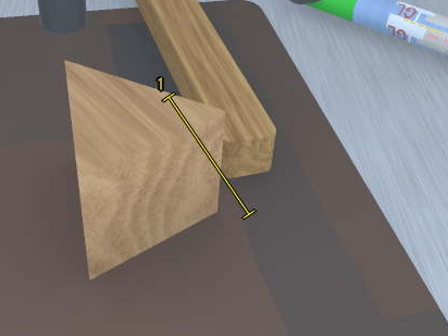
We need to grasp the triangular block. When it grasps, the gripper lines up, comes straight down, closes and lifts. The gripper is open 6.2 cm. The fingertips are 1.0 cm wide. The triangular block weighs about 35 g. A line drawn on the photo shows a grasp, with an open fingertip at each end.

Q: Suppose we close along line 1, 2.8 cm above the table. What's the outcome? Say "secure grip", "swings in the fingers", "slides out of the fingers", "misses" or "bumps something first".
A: slides out of the fingers
